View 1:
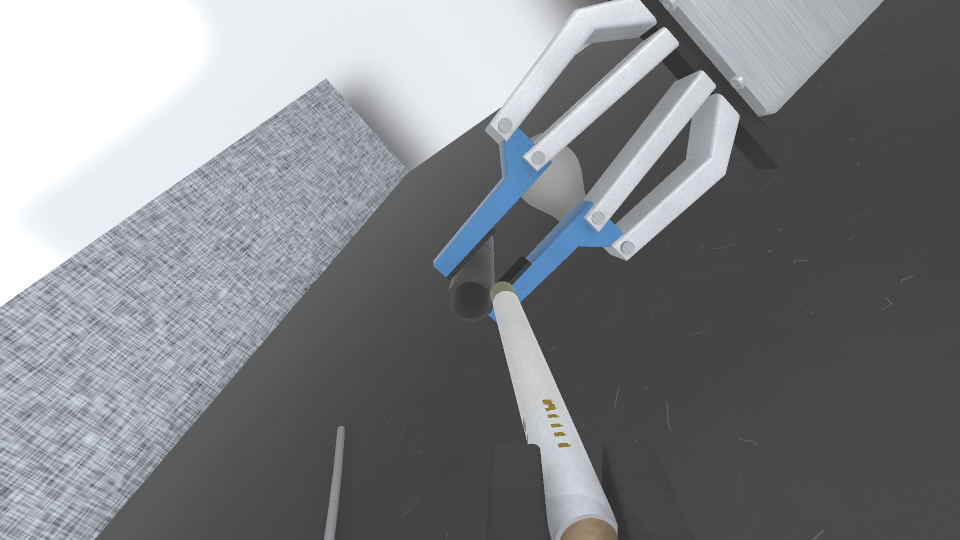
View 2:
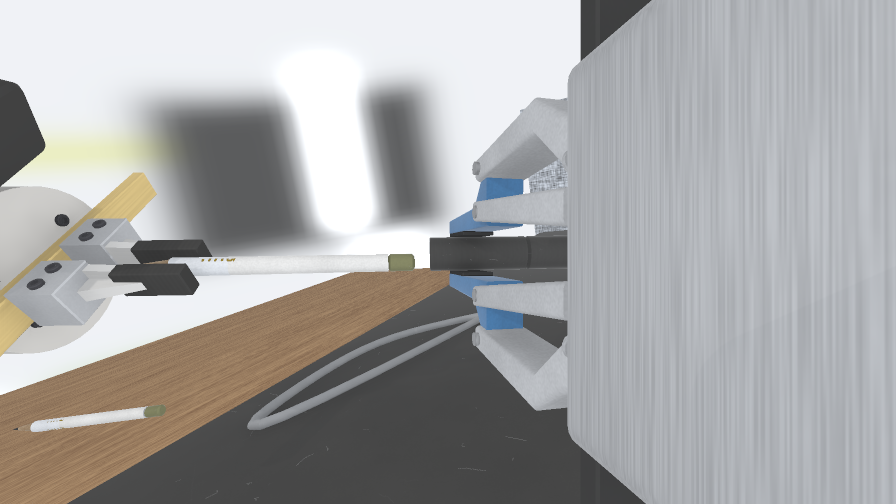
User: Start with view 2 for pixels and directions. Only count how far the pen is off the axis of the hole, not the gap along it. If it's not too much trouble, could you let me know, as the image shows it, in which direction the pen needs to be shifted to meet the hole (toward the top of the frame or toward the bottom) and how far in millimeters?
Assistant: Toward the top of the frame, 3 mm

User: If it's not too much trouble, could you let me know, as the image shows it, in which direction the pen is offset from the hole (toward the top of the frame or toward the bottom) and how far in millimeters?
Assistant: Toward the bottom of the frame, 3 mm

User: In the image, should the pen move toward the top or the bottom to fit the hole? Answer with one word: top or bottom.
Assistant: top

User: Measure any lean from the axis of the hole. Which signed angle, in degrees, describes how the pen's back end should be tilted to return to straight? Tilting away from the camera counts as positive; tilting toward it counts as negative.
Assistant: +6°

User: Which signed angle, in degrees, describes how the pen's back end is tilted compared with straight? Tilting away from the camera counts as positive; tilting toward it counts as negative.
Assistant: -6°

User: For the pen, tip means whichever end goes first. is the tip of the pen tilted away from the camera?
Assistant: yes

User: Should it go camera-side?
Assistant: No.
